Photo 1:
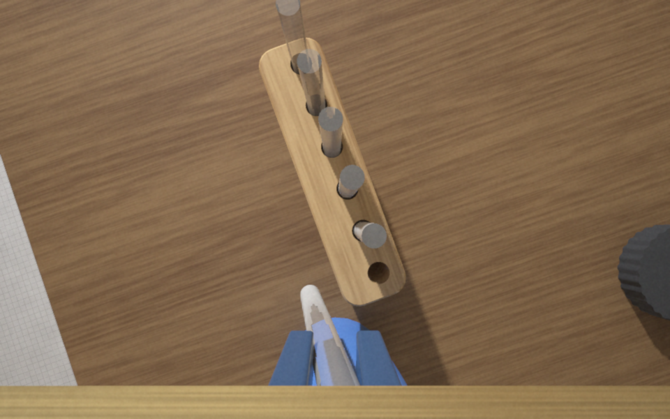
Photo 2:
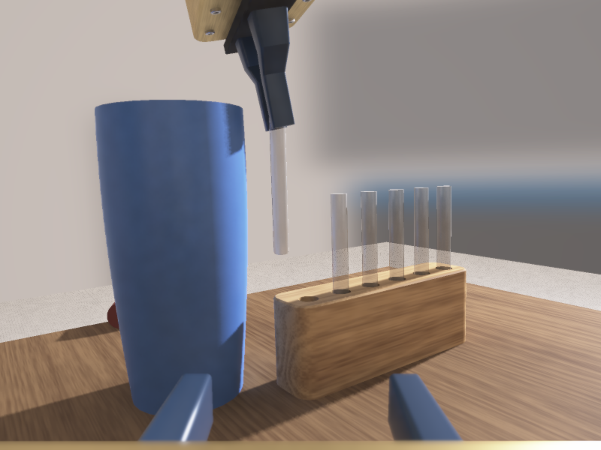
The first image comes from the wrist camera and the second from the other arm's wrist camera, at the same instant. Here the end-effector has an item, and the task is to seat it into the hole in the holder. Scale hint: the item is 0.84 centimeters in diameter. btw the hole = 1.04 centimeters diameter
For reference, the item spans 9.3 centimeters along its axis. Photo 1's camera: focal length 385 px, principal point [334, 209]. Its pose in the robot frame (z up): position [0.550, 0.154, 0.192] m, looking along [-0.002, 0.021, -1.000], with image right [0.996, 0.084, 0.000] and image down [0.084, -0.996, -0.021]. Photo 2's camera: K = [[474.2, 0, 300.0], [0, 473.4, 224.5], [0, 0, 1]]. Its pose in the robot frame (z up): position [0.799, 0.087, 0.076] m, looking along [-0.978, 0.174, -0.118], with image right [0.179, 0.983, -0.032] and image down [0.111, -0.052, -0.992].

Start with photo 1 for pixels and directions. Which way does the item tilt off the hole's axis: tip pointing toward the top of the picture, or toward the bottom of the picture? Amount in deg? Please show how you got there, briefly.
Tip at [309, 294]
50 mm back along its center line: [321, 332]
If it were straight, that would be at [298, 328]
The difference has a component of 3.9 px toward the bottom of the picture
At about 3.48 px/mm, that's 3.9 / 3.48 = 1.1 mm
Its tail end leans asin(1.1 / 50) = 1° that way, so its tip points toward the top of the picture
Answer: up, 1°

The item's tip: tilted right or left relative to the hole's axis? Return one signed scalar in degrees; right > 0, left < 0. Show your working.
Tip at [309, 294]
50 mm back along its center line: [321, 332]
If it were straight, that would be at [298, 328]
The difference has a component of 22.7 px right
At about 3.46 px/mm, that's 22.7 / 3.46 = 6.6 mm
Its tail end leans asin(6.6 / 50) = 8° that way, so its tip points left
Answer: -8

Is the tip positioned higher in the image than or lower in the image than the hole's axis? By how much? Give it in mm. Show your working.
Tip at [309, 294], hole at [378, 272]
Gap along the axis ≈ 18.7 mm
Pushed straight in, it lands at [312, 286]
Its miss has a component of 13.5 px toward the bottom of the picture
Scale that way ≈ 2.15 px/mm
Offset = 13.5 / 2.15 = 6.3 mm
Answer: lower, 6.3 mm
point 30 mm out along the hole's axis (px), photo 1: [387, 284]
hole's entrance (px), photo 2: [308, 298]
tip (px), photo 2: [281, 252]
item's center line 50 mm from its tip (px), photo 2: [278, 162]
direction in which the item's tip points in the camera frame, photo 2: [0.02, 0.97, 0.25]
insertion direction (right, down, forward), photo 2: [0.03, 0.99, 0.12]
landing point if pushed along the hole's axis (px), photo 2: [282, 285]
